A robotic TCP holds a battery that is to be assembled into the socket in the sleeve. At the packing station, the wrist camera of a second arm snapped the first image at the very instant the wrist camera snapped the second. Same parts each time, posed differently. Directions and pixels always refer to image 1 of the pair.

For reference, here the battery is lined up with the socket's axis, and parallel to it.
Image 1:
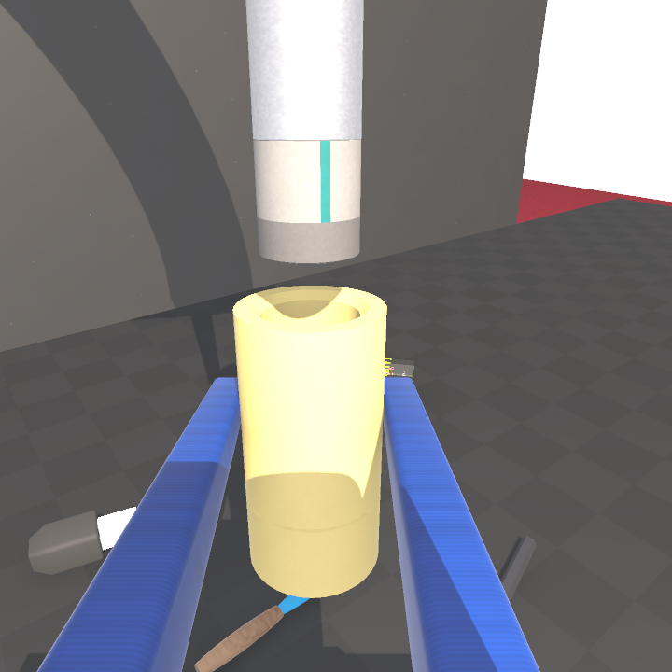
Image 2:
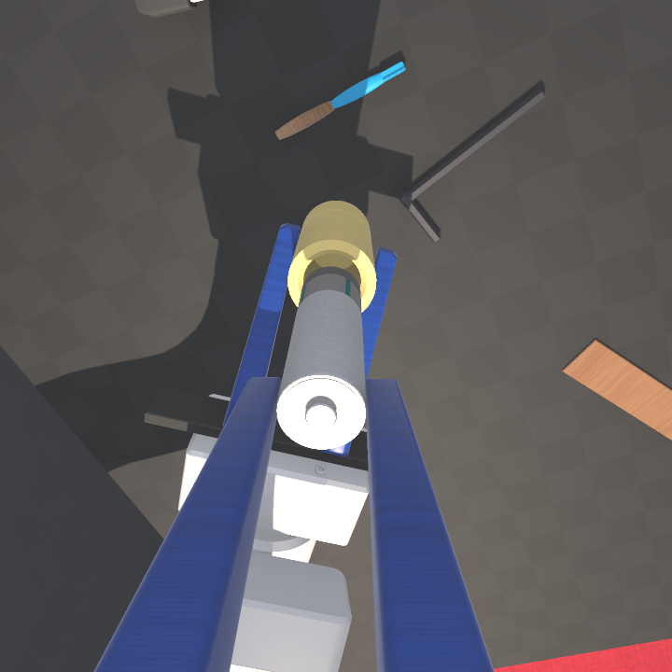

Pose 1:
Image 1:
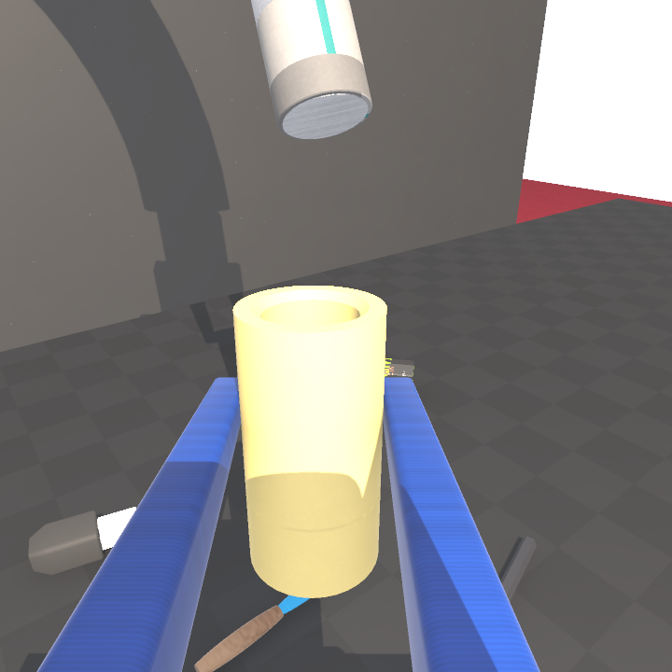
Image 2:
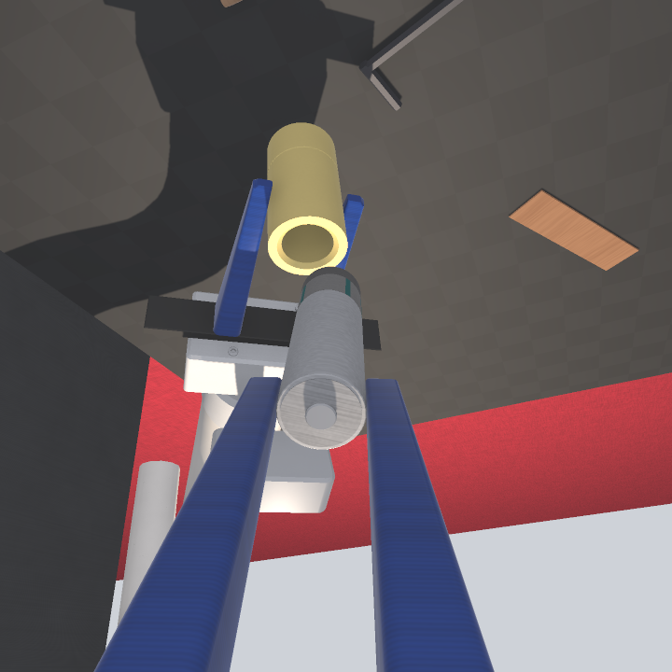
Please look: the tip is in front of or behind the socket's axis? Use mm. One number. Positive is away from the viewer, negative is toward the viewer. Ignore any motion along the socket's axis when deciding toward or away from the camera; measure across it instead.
12
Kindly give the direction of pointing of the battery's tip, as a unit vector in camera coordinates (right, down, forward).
[0.21, 0.98, -0.07]

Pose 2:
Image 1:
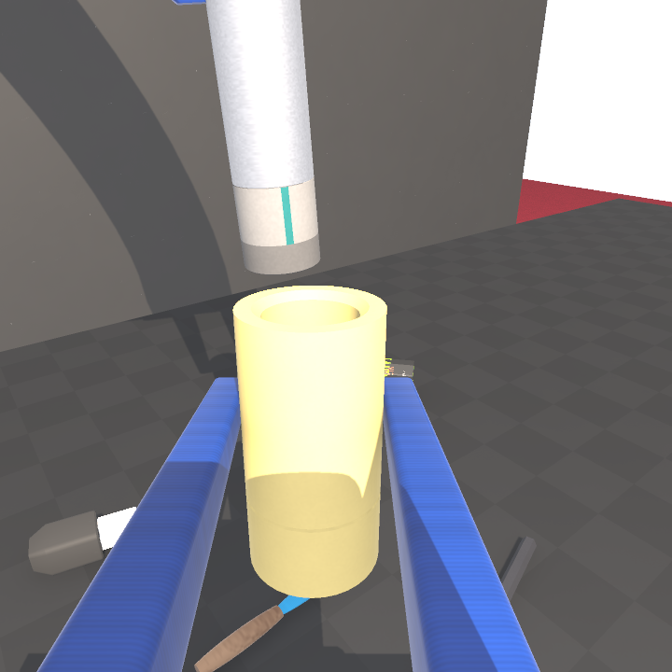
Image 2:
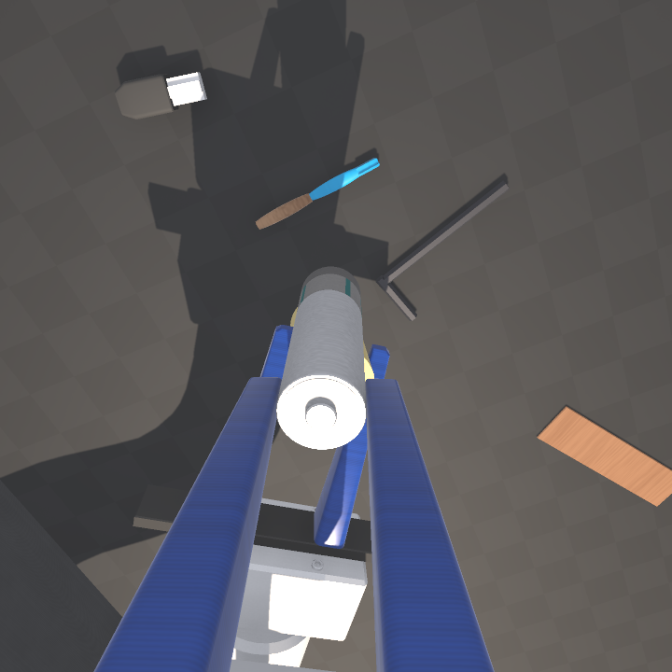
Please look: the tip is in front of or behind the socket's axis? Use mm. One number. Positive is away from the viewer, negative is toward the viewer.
31
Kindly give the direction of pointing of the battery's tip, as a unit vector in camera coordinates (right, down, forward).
[0.06, 0.89, 0.46]
